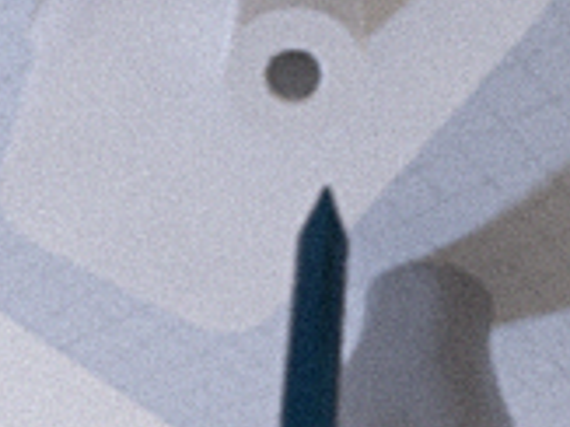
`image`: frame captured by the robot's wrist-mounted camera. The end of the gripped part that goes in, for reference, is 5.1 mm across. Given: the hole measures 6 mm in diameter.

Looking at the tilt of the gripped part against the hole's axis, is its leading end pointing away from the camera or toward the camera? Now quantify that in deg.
Toward, 5°
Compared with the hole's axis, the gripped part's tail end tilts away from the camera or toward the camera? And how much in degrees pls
Away, 5°
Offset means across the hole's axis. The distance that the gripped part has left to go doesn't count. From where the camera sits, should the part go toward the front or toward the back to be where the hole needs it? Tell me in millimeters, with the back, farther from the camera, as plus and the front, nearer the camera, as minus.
-2.1 mm
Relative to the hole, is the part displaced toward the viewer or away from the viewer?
Away from the viewer
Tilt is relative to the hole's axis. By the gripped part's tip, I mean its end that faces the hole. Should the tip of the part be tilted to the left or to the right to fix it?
The tip should be tilted to the left.
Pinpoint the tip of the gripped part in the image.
(327, 187)
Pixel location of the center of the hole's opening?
(294, 76)
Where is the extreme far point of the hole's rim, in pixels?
(294, 102)
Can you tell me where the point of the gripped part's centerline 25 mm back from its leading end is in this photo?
(311, 386)
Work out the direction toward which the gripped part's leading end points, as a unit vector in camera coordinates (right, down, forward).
[0.07, -0.83, 0.56]
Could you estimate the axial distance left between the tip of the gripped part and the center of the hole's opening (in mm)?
16.2 mm
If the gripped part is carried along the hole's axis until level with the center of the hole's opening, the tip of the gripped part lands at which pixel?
(327, 94)
